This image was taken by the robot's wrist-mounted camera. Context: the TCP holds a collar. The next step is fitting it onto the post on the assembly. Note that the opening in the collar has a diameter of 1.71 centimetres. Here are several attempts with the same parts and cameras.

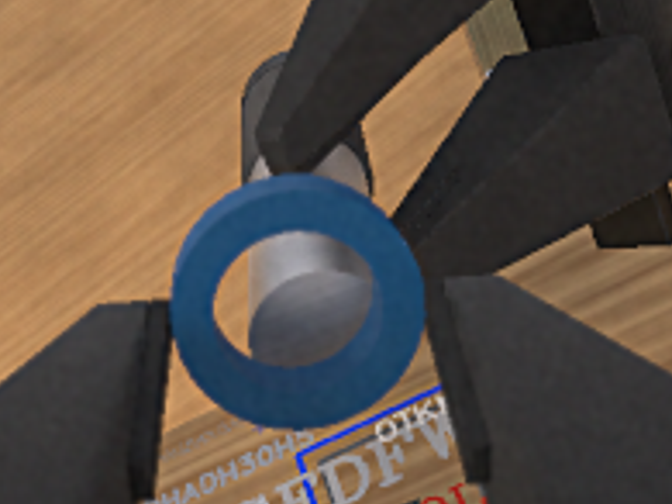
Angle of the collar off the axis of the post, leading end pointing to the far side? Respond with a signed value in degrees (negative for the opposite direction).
7
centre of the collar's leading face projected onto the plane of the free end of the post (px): (290, 284)

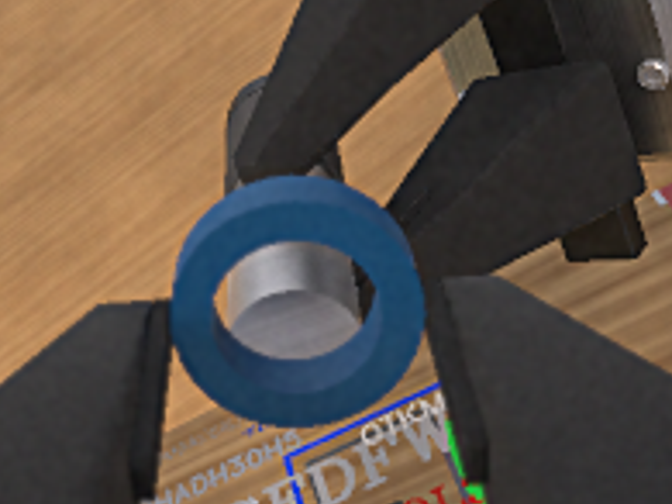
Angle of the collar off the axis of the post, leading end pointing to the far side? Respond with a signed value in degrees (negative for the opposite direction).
0
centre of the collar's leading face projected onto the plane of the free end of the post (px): (291, 248)

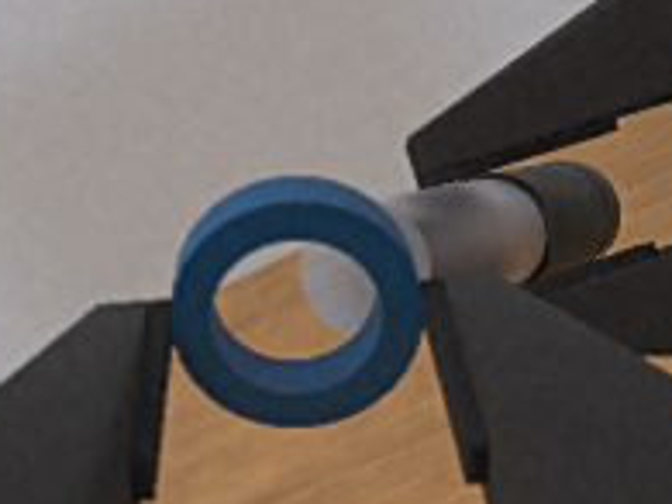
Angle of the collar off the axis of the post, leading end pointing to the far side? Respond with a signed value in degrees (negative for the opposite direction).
22
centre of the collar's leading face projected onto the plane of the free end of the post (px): (362, 269)

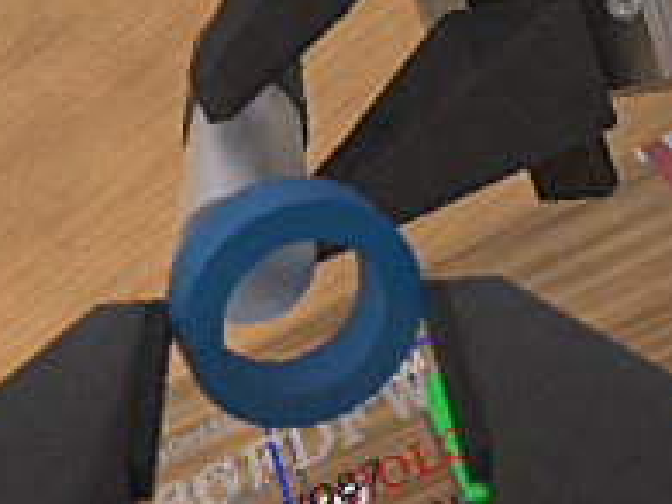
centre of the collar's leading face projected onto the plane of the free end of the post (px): (279, 243)
